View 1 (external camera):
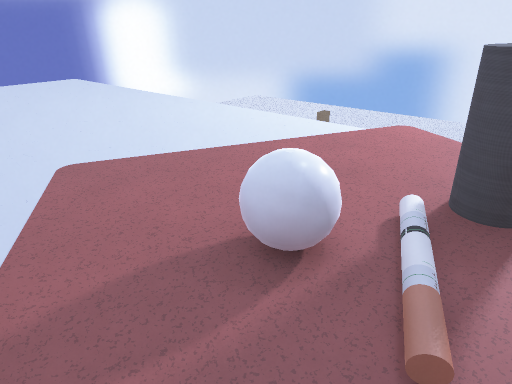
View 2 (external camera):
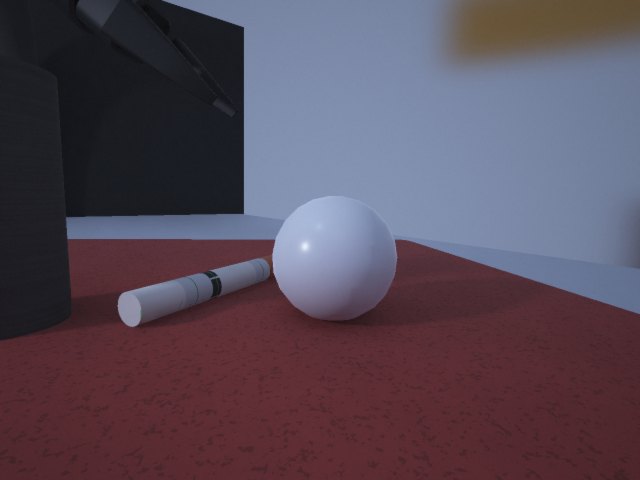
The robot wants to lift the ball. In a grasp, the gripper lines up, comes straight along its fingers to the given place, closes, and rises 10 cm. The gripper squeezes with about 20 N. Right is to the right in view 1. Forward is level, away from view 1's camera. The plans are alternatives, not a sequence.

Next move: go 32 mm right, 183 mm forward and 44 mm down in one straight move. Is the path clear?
No.

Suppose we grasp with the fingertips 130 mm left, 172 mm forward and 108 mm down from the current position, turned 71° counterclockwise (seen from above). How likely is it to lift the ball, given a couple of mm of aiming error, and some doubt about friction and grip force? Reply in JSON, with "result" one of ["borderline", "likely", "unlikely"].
{"result": "unlikely"}

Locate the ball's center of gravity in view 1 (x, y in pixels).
[289, 199]
